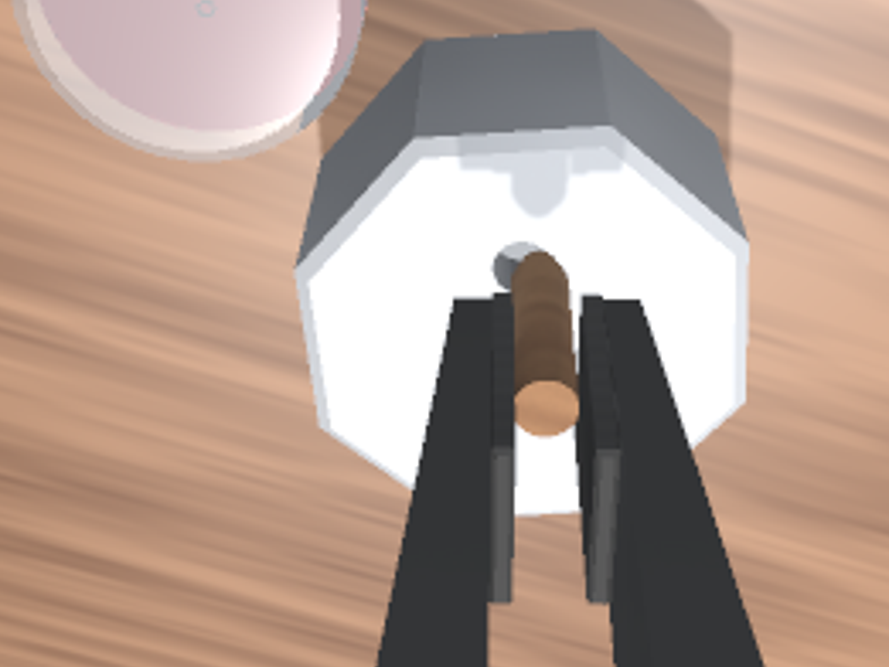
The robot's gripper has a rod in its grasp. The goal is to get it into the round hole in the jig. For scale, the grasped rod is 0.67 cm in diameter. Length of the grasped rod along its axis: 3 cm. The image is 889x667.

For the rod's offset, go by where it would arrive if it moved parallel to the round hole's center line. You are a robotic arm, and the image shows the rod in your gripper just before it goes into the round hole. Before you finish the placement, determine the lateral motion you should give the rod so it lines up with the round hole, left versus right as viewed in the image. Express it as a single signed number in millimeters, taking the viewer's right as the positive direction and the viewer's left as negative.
-2.0 mm
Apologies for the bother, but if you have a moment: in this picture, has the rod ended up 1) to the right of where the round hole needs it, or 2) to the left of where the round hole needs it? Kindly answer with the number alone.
1
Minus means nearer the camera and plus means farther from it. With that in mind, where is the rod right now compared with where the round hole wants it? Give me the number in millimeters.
-4.9 mm
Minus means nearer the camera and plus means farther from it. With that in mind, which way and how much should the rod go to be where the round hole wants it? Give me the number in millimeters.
+4.9 mm
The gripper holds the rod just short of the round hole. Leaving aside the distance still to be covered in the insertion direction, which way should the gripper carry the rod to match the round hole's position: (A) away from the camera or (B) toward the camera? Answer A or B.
A
